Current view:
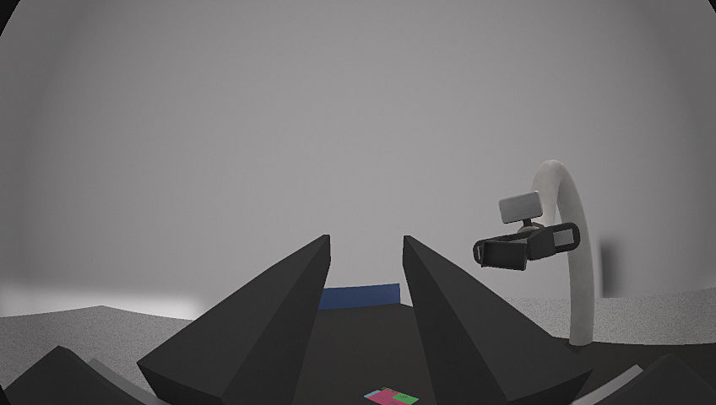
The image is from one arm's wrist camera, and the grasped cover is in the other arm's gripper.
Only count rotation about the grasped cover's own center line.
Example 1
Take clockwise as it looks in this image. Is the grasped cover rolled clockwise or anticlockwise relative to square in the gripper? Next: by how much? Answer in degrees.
Clockwise, 13.4°
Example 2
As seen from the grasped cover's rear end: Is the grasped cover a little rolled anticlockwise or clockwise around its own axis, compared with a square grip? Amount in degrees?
Anticlockwise, 13.4°
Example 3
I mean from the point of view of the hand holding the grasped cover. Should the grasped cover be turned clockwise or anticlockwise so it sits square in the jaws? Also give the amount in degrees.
Clockwise, 13.4°
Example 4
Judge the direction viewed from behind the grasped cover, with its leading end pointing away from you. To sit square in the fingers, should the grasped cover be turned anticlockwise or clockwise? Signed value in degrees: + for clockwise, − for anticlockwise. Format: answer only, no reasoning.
+13.4
